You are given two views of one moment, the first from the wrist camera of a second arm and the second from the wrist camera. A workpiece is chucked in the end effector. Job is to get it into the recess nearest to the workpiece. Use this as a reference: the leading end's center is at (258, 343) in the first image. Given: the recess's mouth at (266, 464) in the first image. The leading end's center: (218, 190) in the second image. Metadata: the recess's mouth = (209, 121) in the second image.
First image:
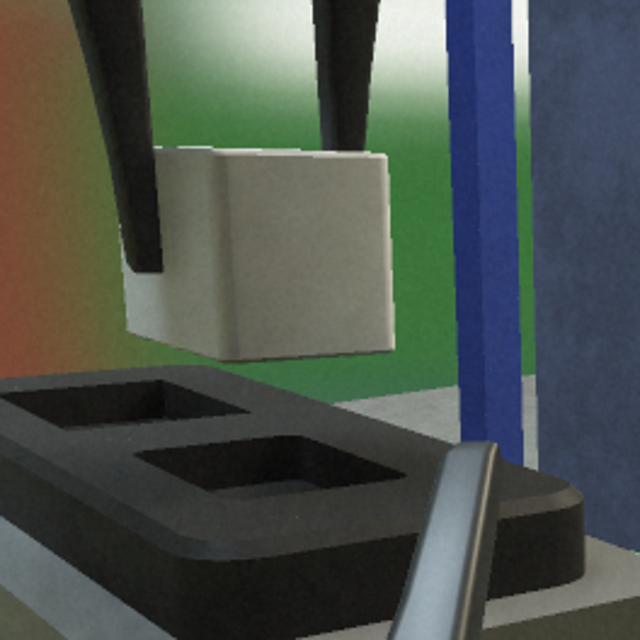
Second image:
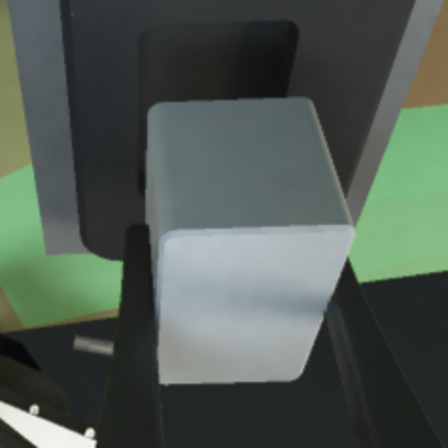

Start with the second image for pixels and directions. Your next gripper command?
It's lined up and straight, so guide it straight in.
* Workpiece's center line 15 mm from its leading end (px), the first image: (252, 242)
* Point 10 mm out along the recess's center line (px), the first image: (262, 400)
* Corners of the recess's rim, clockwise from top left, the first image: (126, 452), (296, 433), (415, 477), (229, 502)
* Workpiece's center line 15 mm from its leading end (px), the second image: (229, 253)
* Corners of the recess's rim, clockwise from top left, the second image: (138, 25), (303, 19), (264, 196), (136, 199)
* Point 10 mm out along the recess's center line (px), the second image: (214, 155)
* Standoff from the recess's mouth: 18.8 mm
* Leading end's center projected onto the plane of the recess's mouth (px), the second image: (207, 123)
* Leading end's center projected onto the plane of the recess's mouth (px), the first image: (267, 465)
